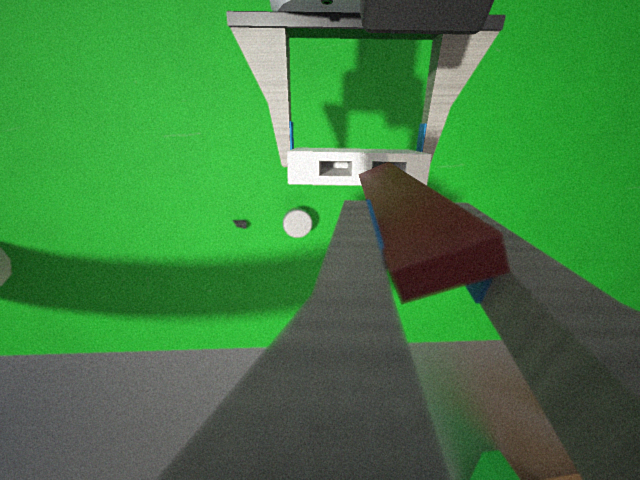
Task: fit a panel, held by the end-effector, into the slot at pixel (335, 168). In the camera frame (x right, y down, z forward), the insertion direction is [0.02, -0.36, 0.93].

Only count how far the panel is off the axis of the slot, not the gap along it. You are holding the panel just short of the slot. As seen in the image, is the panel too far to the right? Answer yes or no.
Yes
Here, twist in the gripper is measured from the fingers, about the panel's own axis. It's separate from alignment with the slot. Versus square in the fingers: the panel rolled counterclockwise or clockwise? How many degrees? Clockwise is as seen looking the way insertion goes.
Counterclockwise, 24 degrees
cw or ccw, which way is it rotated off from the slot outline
ccw
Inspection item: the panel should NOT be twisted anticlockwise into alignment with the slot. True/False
True
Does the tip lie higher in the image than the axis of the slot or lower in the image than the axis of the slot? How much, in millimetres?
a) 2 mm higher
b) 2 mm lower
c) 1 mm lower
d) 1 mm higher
b
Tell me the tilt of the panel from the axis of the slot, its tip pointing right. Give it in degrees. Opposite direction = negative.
+3
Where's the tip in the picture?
(375, 174)
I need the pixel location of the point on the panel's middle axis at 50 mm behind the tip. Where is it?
(392, 197)
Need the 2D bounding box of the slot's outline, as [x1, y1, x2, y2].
[318, 160, 352, 176]
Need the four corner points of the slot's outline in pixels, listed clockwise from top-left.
(319, 160), (352, 161), (351, 176), (318, 176)
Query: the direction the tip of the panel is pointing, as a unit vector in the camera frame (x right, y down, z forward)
[0.07, -0.36, 0.93]
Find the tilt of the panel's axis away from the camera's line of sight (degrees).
10 degrees
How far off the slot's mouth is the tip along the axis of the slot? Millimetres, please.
Hard to tell when looking along the axis: about 0 to 12 mm. A look from the side would settle it.
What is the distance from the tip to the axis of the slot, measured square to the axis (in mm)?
19 mm
